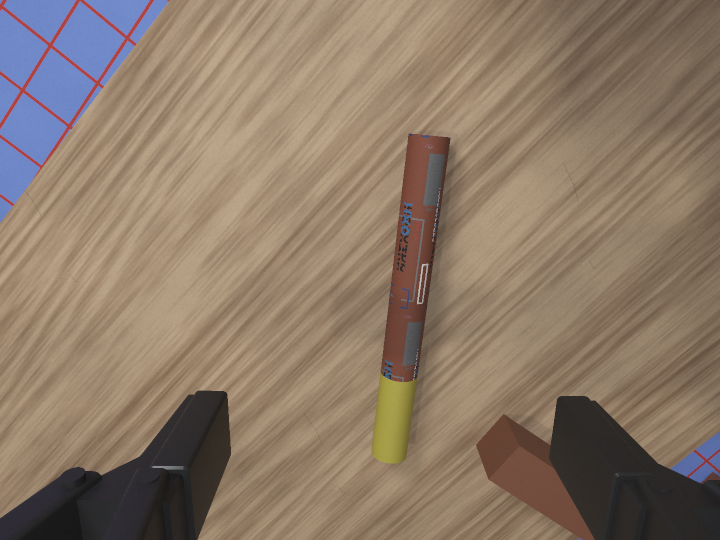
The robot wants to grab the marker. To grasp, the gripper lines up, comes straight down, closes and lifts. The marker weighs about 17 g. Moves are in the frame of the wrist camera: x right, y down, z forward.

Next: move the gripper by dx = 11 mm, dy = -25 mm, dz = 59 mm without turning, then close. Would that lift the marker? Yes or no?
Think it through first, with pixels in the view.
Open fingertips: (296, 316) and (523, 319)
Their height above the table: 19 mm
Way in: clear.
Between the pads: nothing. They close 3 mm short of it.
Answer: No

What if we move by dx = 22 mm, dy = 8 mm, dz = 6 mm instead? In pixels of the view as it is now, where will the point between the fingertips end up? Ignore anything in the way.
(464, 448)

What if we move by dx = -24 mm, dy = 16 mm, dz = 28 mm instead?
(315, 448)

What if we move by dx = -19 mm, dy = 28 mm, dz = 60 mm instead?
(334, 450)

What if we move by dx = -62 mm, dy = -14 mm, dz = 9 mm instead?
(182, 367)

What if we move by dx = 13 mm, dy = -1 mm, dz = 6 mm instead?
(436, 415)

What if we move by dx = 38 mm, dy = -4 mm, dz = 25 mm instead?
(500, 390)
